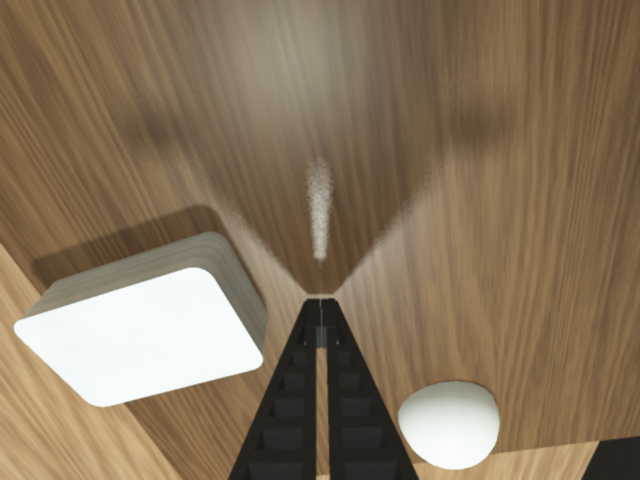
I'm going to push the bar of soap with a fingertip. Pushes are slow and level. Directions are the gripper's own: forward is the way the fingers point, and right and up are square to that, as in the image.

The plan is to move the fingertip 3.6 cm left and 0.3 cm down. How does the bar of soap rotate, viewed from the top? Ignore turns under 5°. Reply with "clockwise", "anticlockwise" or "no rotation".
no rotation

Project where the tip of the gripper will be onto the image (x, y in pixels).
(234, 315)

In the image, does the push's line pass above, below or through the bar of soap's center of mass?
Through it

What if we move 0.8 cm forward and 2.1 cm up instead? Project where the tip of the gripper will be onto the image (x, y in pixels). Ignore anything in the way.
(320, 254)
